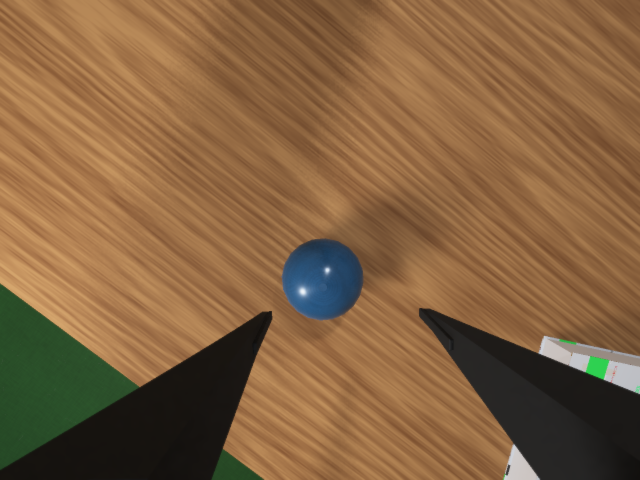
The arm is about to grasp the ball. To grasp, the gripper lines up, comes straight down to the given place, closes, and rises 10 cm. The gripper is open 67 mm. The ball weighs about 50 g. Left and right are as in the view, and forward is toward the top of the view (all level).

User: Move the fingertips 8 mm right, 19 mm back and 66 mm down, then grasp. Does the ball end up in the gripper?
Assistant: No

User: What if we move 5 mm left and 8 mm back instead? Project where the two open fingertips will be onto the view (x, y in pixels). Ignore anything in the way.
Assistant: (260, 331) and (406, 328)

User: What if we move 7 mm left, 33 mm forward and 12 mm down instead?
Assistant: (261, 241) and (400, 238)
